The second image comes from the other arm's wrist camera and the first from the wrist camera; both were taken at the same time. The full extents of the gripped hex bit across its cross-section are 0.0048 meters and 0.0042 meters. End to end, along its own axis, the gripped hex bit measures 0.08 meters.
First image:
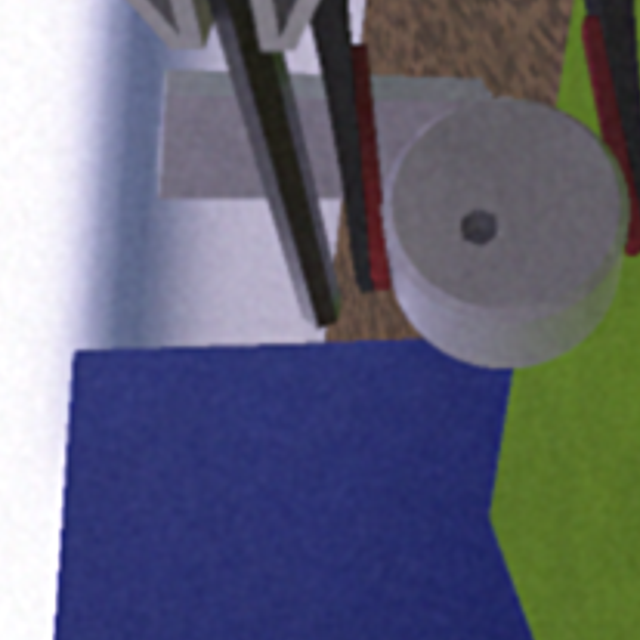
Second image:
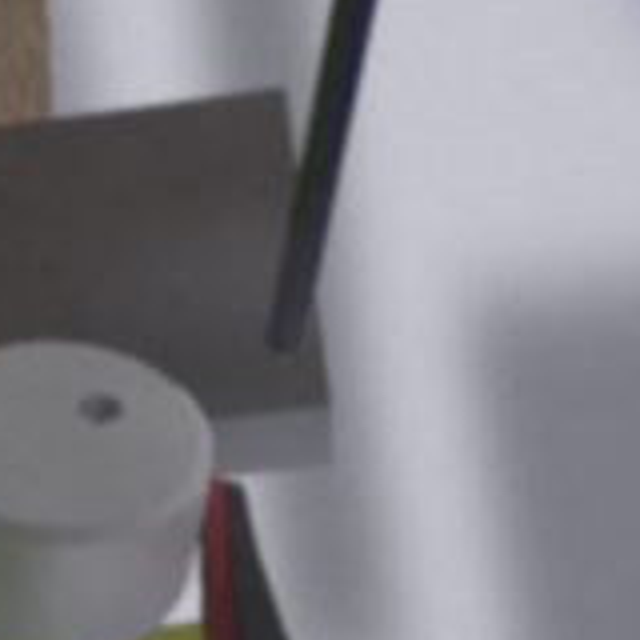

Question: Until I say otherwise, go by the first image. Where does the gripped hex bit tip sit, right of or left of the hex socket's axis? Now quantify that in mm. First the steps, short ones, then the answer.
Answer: Tip at (322, 310), hex socket at (479, 227)
Gap along the axis ≈ 3.4 mm
Pushed straight in, it lands at (325, 322)
Its miss has a component of 165.4 px left
Scale that way ≈ 8.48 px/mm
Offset = 165.4 / 8.48 = 19.5 mm
Answer: Left, 19.5 mm
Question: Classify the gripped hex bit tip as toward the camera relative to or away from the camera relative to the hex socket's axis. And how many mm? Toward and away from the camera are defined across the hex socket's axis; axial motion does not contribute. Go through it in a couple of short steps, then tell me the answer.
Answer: The first image: tip at (322, 310), hex socket at (479, 227)
The second image: tip at (284, 347), hex socket at (100, 408)
Let g be the gap along the axis, d the offset away from the first image's camera, and s the offset to the right in the first image
s ≈ -19.5 mm
In the first image it looks -8.6 mm out along the axis: 0.43 g + 0.89 d + 0.13 s = -8.6
In the second image it looks 8.6 mm out along the axis: 0.79 g - 0.61 d - 0.03 s = 8.6
Solving: g = 3.6 mm, d = -8.5 mm
Answer: Toward, 8.5 mm
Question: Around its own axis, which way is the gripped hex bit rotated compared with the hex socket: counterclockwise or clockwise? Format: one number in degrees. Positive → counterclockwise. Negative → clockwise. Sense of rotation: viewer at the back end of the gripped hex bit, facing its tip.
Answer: -15
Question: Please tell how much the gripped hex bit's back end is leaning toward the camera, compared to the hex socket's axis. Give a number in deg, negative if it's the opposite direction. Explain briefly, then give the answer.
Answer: Tip at (322, 310)
50 mm back along its center line: (259, 71)
If it were straight, that would be at (257, 74)
The difference has a component of 2.7 px away from the camera
At about 10.06 px/mm, that's 2.7 / 10.06 = 0.3 mm
Its back end leans asin(0.3 / 50) = 0° that way
Answer: 0
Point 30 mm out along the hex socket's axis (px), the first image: (475, 98)
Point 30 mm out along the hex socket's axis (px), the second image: (131, 139)
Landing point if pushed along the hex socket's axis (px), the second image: (279, 372)
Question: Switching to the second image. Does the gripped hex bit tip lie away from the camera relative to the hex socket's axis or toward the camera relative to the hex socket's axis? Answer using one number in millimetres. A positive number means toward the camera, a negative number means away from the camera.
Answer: -11.4
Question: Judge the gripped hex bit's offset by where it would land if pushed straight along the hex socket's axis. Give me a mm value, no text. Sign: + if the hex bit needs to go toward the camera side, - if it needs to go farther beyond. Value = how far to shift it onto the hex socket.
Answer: 11.4
